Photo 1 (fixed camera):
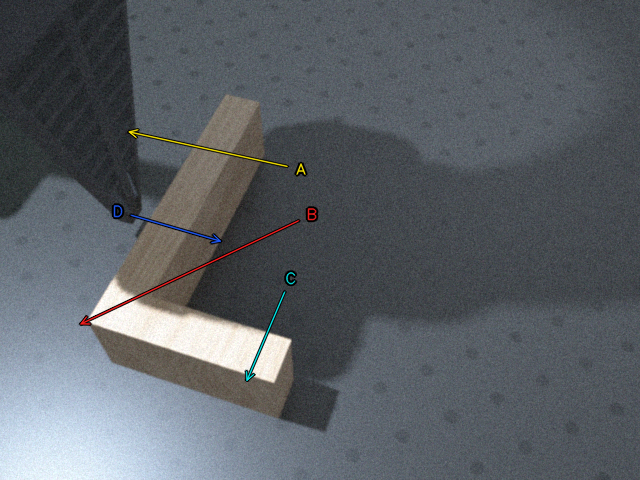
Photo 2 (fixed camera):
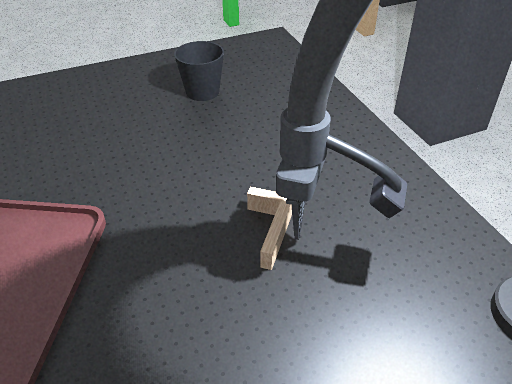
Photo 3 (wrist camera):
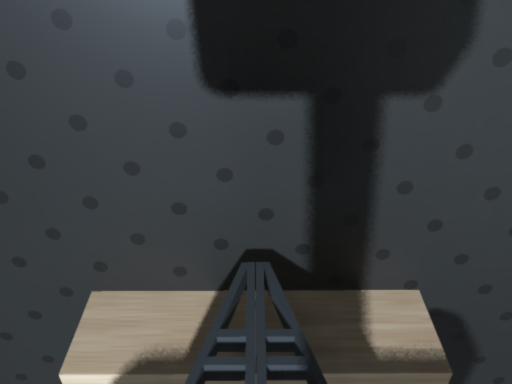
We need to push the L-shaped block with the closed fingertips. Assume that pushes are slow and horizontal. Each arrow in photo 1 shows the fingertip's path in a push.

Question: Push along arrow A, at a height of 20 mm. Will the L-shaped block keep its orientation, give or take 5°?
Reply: No
